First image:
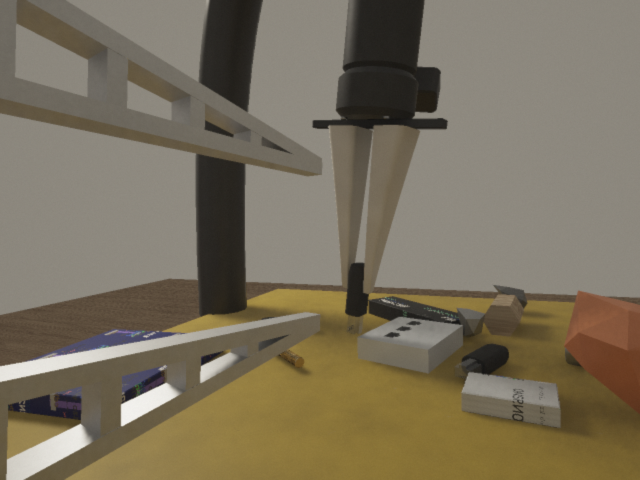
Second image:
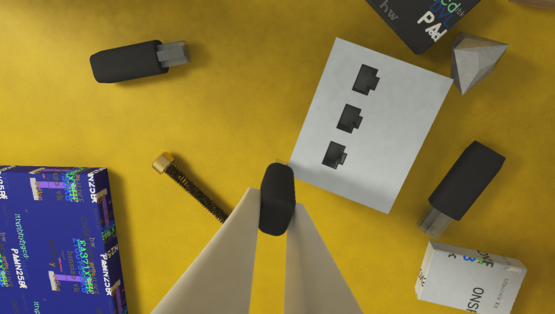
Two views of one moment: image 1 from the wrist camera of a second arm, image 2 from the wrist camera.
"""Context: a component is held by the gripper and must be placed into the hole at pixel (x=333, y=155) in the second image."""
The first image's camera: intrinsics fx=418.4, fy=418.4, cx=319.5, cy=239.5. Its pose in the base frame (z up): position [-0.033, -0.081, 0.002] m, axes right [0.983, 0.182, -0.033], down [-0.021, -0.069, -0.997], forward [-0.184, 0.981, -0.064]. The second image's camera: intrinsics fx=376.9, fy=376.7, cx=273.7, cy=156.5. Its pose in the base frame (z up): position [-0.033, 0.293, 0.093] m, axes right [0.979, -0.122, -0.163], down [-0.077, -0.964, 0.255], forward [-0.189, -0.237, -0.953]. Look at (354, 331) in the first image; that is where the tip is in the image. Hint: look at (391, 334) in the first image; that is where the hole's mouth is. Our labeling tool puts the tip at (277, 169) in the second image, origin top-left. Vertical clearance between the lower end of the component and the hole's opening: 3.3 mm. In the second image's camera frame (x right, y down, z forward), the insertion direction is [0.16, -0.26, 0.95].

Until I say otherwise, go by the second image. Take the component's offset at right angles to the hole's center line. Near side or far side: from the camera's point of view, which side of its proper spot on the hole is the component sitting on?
Far side
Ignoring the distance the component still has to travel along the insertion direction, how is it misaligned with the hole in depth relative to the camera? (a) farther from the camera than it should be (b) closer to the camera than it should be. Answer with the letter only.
a
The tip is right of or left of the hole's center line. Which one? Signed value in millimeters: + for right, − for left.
-25.0
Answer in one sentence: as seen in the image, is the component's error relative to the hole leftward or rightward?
Its error is leftward.
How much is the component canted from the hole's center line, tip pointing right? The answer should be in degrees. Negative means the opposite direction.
-8.4
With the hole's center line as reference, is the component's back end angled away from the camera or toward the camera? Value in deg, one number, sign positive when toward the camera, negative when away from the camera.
-0.5
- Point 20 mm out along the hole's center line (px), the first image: (391, 309)
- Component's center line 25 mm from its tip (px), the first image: (357, 300)
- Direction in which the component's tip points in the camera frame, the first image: [-0.08, 0.99, 0.15]
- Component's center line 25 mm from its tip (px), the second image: (276, 188)
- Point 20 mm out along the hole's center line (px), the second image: (332, 166)
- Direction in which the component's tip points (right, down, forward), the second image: [0.03, -0.30, 0.95]
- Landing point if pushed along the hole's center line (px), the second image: (278, 168)
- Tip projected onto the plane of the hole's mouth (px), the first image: (354, 335)
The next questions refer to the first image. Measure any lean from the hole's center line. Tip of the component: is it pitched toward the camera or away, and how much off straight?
Away, 4.2°
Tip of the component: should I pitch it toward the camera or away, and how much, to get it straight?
Toward, 4.2°
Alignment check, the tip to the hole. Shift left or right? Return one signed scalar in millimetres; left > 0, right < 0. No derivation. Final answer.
-29.3
